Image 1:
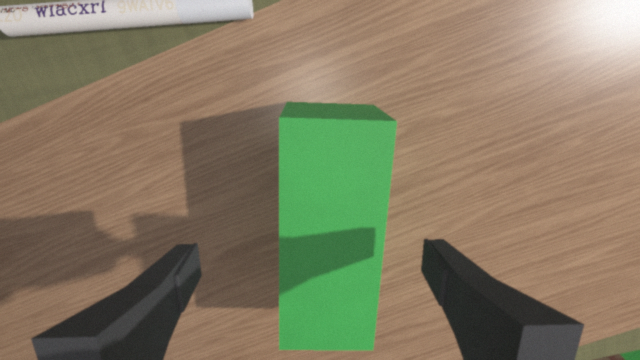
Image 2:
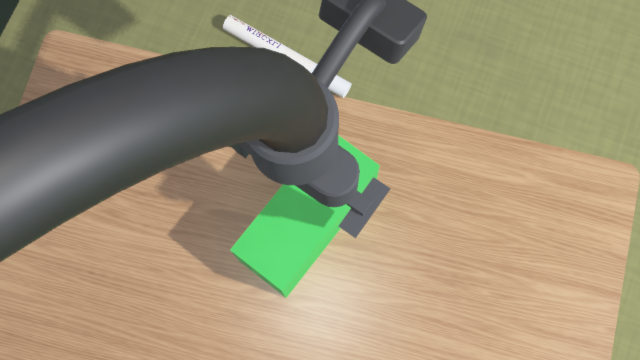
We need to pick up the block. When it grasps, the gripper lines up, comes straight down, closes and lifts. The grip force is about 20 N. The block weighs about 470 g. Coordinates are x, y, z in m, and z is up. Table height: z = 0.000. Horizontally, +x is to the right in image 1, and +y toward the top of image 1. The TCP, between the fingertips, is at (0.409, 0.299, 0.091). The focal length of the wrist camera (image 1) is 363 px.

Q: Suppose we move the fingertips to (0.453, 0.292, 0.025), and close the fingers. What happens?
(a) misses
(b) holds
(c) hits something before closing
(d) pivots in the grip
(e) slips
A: c

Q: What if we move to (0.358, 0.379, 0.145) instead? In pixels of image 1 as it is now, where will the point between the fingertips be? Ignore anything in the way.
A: (108, 93)

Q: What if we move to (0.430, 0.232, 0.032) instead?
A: (342, 298)

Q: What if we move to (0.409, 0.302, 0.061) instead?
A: (311, 223)

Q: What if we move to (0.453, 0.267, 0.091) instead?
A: (400, 312)

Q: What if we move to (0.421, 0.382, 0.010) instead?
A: (329, 66)

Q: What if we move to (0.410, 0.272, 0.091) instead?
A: (314, 306)

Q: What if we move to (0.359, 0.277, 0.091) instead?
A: (208, 299)

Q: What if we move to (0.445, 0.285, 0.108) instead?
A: (394, 305)
